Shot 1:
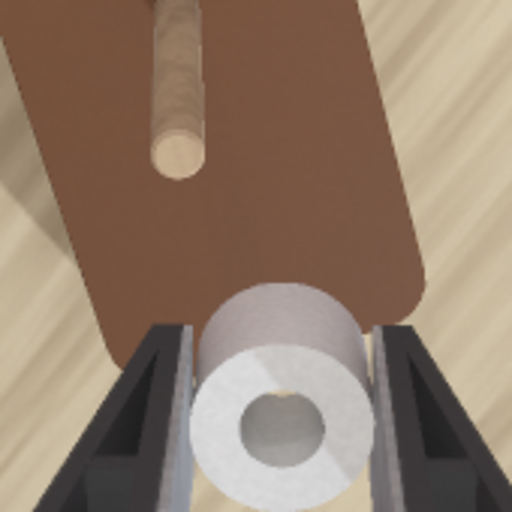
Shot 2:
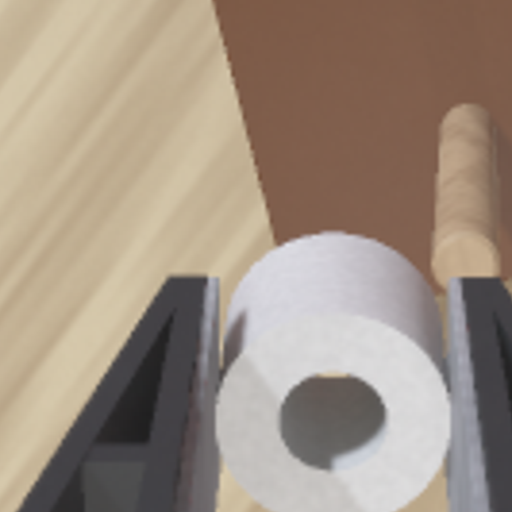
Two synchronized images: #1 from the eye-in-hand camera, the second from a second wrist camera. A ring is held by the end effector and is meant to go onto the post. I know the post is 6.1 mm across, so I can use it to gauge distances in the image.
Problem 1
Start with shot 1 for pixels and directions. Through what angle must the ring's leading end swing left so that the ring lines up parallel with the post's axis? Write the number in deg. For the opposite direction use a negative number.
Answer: 3.5

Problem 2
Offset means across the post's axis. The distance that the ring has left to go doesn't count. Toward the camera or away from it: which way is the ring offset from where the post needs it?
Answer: Away

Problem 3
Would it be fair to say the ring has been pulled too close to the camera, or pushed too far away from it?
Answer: pushed

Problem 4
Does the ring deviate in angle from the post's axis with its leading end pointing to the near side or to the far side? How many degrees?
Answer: 6.5 degrees to the far side

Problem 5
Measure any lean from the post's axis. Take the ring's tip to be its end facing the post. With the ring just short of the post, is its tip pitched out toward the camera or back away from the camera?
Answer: Back away from the camera
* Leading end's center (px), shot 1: [282, 359]
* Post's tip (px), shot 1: [177, 156]
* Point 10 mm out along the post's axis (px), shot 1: [177, 198]
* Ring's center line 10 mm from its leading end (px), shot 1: [281, 412]
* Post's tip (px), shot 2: [466, 266]
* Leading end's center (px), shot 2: [333, 332]
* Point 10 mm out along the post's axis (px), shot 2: [465, 305]
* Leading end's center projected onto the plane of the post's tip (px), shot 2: [358, 201]
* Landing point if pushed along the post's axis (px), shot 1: [264, 199]

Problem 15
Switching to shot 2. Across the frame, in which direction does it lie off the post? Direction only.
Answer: left

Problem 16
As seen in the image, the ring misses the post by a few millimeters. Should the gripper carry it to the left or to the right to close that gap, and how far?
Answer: To the right, 10 mm
